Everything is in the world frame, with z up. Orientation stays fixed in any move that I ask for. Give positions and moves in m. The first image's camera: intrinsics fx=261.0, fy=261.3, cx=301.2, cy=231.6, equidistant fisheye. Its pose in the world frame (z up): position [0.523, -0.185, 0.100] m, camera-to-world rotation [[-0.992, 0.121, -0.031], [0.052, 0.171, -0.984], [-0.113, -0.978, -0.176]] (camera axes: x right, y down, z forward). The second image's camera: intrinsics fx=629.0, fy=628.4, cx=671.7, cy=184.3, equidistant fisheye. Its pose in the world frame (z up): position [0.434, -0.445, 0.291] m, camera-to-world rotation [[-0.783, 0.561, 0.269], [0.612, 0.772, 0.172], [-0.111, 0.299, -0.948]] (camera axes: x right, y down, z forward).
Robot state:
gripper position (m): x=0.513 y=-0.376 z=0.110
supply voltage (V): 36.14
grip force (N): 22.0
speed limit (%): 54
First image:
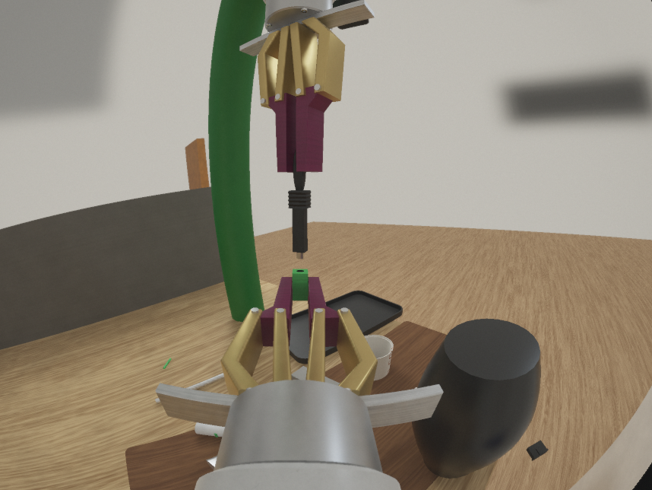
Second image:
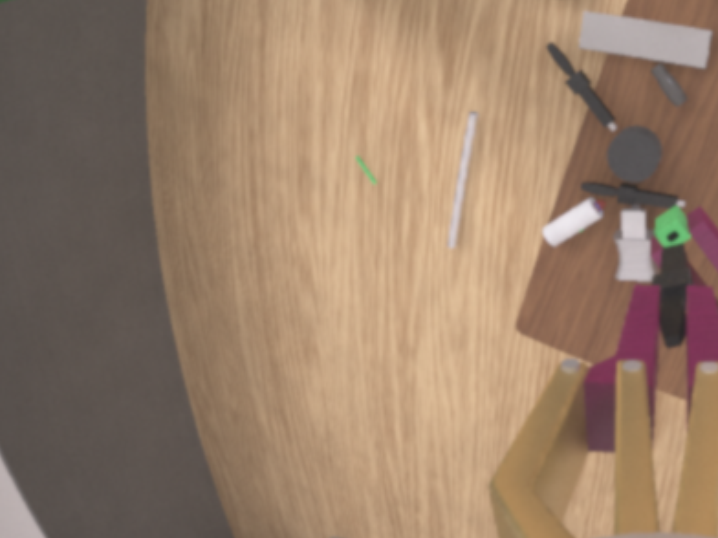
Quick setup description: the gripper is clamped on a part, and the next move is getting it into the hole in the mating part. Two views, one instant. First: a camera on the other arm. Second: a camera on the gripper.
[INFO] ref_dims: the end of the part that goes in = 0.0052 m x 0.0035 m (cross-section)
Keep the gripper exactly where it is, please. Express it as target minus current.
x=0.000 y=0.000 z=0.000
